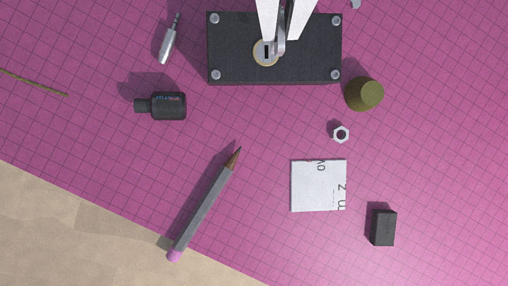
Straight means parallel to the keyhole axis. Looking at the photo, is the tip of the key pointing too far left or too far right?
It's pointing too far right.
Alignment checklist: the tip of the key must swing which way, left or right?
left
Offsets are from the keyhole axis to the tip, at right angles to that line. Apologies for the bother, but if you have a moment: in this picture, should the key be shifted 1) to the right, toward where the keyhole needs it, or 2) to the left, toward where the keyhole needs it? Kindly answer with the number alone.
2
